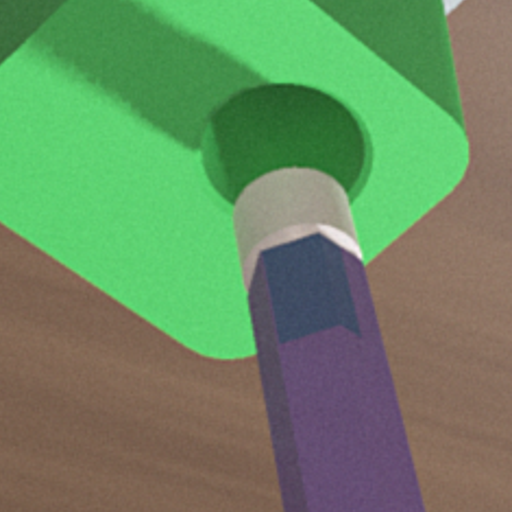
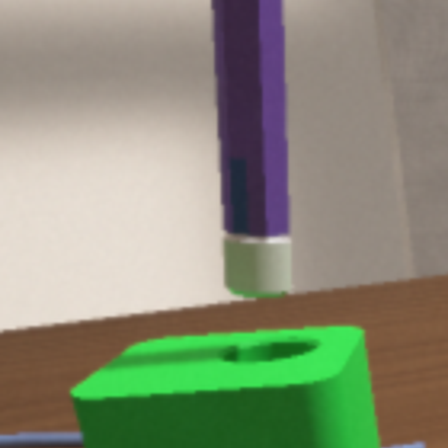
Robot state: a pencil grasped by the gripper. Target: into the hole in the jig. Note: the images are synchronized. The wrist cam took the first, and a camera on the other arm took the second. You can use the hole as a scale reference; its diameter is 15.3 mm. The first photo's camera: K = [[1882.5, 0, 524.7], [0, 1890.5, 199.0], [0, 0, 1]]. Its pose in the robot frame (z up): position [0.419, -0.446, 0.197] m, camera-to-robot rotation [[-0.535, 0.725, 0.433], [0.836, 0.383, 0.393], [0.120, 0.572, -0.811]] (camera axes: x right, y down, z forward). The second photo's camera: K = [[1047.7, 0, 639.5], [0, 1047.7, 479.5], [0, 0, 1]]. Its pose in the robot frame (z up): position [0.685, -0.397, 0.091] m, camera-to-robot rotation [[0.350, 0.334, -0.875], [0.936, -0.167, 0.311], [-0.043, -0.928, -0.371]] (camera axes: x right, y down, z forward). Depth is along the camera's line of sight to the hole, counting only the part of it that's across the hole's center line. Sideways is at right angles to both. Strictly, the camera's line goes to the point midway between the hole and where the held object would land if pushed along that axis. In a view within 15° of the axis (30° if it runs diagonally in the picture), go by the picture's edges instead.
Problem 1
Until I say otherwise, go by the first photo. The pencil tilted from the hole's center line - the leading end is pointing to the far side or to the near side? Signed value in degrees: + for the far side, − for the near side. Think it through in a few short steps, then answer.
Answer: If it were straight, the pencil would be seen about 35° from end-on
It's seen about 40° from end-on
Its tail end leans 40 - 35 = 5° to the far side, so its leading end points to the near side
=> -5
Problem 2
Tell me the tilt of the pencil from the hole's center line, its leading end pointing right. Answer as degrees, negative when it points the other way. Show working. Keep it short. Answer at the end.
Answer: Leading end at (289,207)
30 mm back along its center line: (341,450)
If it were straight, that would be at (296,434)
The difference has a component of 44.2 px right
At about 13.12 px/mm, that's 44.2 / 13.12 = 3.4 mm
Its tail end leans asin(3.4 / 30) = 7° that way, so its leading end points left
=> -7
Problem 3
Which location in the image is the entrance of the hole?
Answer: (283,157)
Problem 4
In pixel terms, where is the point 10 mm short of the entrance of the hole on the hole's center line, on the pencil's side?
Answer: (285,219)
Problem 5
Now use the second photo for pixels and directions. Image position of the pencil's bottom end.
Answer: (258,293)
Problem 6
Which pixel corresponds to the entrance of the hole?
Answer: (269,349)
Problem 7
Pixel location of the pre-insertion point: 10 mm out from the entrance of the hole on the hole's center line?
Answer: (258,289)
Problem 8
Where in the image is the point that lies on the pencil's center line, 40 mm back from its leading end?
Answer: (248,28)
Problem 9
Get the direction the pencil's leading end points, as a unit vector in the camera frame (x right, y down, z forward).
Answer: [-0.08, 0.94, 0.33]
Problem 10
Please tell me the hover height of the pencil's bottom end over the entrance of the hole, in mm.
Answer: 9.2 mm
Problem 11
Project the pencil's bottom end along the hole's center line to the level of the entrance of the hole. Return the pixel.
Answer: (268,348)
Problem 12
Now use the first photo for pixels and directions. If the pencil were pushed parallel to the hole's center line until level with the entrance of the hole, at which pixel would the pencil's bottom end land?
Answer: (287,150)
